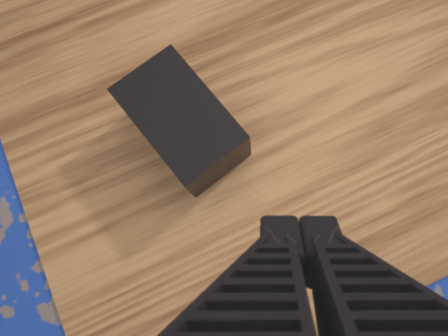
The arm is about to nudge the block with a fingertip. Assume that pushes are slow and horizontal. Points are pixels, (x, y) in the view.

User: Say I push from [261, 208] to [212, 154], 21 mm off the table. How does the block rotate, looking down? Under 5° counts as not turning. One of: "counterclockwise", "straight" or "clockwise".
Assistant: straight
